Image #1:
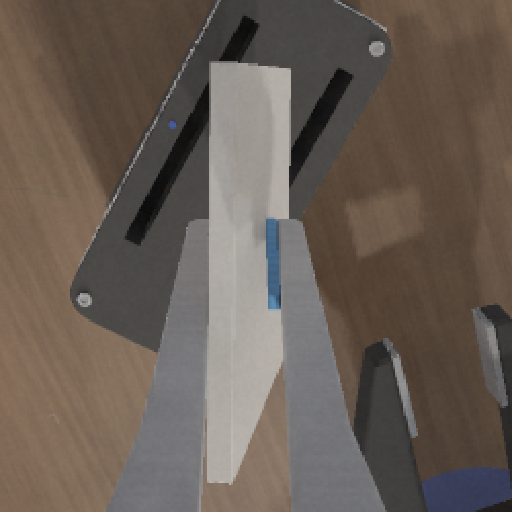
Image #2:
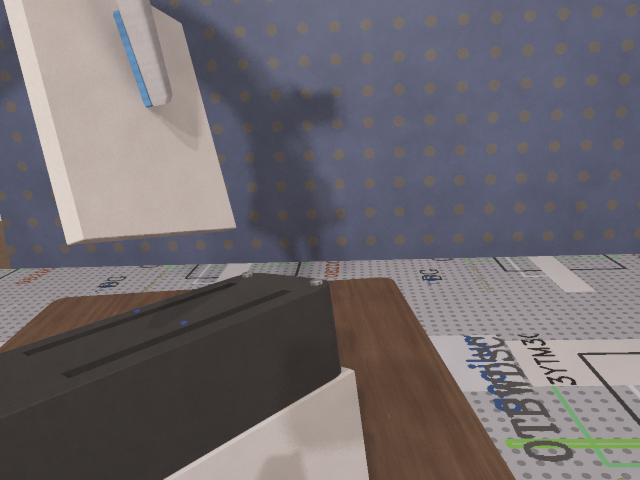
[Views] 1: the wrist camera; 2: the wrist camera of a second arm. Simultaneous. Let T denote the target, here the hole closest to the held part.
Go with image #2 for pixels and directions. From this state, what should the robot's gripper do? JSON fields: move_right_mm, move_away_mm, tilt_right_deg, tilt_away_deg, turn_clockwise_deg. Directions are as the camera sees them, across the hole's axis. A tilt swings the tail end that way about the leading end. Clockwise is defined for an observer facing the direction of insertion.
{"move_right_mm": 1.7, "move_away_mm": -1.1, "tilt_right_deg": 4, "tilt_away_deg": -13, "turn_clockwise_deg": 28}
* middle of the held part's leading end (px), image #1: (279, 210)
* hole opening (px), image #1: (282, 182)
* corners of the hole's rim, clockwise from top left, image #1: (337, 66), (354, 75), (230, 292), (214, 284)
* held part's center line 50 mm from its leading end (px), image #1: (243, 251)
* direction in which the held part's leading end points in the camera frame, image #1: [0.17, -0.05, 0.98]
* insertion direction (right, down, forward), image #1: [0.00, -0.20, 0.98]
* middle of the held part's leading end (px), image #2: (171, 234)
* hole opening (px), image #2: (194, 326)
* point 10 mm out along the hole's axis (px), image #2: (188, 291)
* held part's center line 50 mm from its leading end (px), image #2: (123, 55)
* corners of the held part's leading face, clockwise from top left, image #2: (67, 245), (84, 239), (236, 227), (224, 231)
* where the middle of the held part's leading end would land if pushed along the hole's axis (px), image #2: (188, 326)
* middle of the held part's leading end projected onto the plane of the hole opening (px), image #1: (275, 182)
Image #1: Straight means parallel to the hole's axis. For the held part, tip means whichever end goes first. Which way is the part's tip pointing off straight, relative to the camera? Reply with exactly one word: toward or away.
away
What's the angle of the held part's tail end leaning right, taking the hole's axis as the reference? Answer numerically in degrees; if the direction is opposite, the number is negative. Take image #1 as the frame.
-9
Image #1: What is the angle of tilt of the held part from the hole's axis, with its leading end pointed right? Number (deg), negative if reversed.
9
